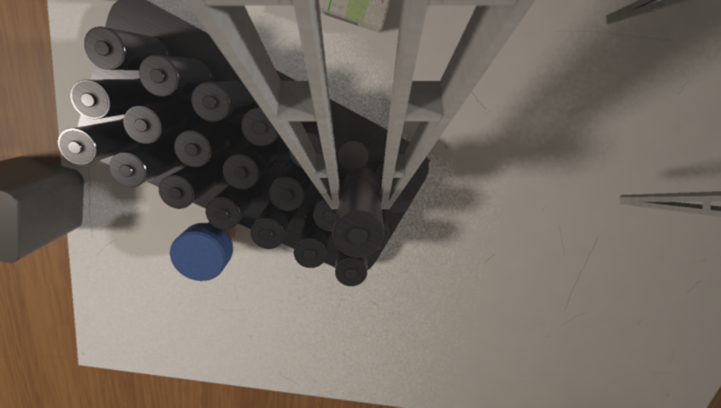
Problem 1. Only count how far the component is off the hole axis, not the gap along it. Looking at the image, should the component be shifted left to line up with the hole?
Yes
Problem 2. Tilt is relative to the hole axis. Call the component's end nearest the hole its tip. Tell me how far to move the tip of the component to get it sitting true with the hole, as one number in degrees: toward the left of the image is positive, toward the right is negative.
1.8°
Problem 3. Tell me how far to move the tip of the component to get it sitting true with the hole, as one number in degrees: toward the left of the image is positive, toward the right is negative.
1.8°
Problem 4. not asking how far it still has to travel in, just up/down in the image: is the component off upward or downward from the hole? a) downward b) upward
a
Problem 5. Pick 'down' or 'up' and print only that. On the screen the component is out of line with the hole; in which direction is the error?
down
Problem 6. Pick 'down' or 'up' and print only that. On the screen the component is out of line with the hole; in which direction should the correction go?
up
